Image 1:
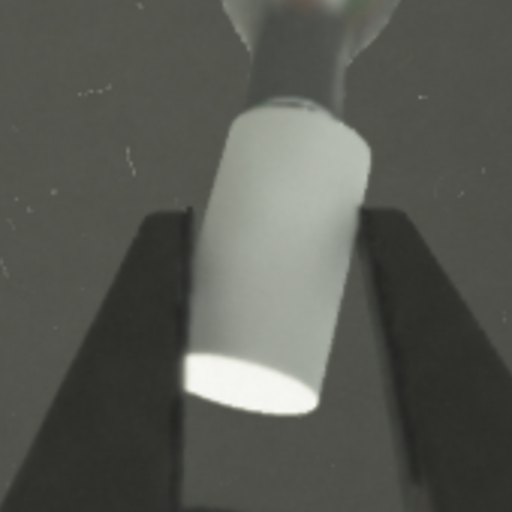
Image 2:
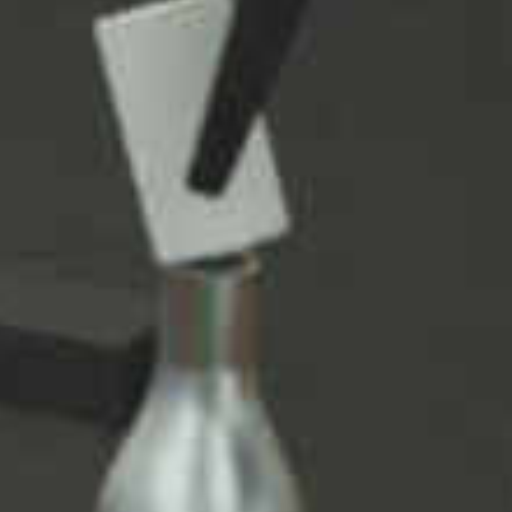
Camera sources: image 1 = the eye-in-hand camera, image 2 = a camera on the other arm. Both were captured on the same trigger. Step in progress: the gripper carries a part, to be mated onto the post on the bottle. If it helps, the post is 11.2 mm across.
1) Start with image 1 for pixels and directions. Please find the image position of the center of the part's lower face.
(300, 144)

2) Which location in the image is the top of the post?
(289, 138)

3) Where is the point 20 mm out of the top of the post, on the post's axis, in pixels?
(272, 278)

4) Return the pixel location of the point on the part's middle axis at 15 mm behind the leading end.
(268, 270)

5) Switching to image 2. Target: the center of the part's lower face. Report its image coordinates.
(223, 243)

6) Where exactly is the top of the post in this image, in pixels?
(209, 259)

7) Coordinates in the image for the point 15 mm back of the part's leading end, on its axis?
(189, 114)

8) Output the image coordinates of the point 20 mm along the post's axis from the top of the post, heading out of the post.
(216, 87)

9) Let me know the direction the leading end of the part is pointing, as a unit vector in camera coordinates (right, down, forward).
[0.26, 0.95, 0.17]

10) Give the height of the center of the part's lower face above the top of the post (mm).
2

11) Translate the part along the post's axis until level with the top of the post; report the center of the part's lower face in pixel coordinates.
(222, 263)

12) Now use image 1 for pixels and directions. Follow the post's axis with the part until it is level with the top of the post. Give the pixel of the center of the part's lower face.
(302, 129)

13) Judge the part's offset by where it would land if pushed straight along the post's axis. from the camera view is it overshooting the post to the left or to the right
to the right

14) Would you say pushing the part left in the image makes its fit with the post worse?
No

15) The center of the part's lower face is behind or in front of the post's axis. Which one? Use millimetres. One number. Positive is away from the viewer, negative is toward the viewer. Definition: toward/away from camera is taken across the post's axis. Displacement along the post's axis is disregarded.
-2

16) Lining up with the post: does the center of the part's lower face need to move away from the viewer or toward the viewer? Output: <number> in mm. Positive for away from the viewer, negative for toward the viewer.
2

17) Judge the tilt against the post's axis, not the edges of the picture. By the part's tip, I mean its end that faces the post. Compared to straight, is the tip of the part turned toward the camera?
Yes

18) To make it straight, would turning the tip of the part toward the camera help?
No

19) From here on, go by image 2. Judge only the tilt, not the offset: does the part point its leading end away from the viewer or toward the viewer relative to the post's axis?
toward

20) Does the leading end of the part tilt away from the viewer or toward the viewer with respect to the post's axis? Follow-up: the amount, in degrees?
9 deg toward
